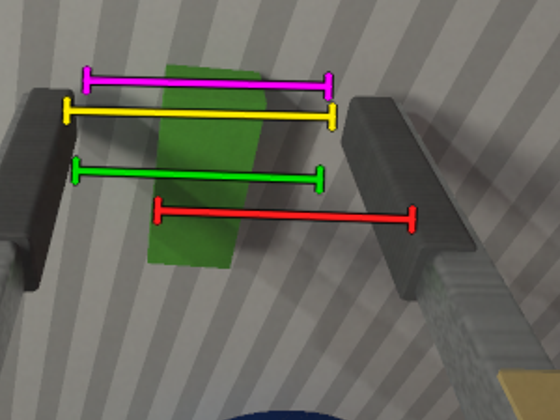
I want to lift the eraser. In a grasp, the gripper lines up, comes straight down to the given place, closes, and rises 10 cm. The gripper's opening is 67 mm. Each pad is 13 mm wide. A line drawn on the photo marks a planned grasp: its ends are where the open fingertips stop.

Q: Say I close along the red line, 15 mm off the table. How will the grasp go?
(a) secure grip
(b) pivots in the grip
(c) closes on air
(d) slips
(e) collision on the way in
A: c
